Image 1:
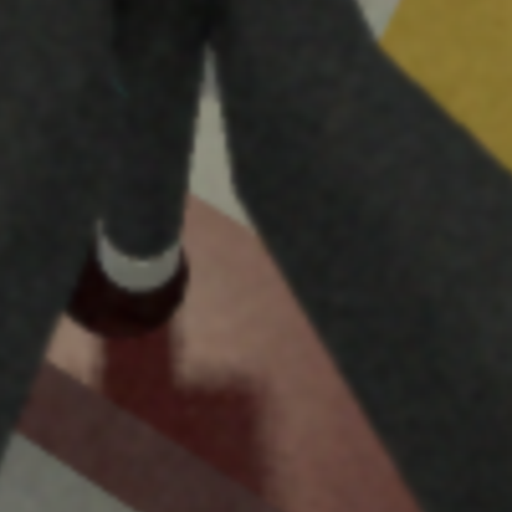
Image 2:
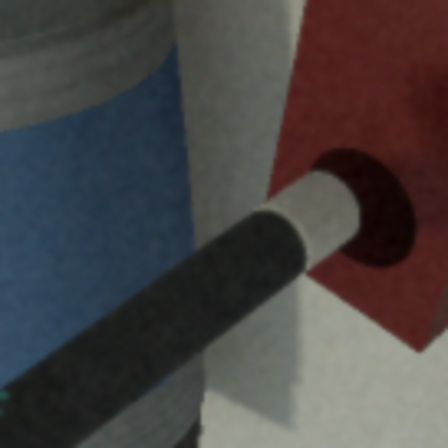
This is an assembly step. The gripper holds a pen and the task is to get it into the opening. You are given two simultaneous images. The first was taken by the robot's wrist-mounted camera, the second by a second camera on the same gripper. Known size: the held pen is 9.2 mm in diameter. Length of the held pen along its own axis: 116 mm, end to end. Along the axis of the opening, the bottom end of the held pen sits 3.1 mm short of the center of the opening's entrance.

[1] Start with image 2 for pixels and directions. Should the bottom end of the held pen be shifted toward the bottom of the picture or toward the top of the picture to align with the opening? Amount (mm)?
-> Down, 2.5 mm
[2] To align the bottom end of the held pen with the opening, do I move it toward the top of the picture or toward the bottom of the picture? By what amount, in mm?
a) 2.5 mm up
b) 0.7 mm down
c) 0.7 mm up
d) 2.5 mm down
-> d
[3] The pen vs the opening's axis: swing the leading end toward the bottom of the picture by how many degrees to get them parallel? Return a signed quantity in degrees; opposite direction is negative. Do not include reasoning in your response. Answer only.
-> 0.0
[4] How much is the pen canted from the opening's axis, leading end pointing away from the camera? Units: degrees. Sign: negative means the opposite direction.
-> -0.1
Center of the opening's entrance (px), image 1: (119, 273)
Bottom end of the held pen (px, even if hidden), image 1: (139, 255)
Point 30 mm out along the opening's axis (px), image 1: (125, 182)
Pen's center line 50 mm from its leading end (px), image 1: (154, 82)
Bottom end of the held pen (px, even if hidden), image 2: (333, 203)
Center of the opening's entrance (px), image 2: (360, 208)
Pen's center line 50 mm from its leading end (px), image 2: (39, 417)
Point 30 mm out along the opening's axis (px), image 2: (204, 324)
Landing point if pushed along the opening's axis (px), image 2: (347, 192)
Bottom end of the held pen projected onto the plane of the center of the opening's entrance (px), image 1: (138, 264)
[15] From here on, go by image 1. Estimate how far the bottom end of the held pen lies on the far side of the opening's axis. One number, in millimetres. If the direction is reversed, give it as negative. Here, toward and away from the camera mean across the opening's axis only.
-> +1.4
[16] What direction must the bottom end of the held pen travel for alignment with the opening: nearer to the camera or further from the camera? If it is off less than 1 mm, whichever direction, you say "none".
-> Nearer
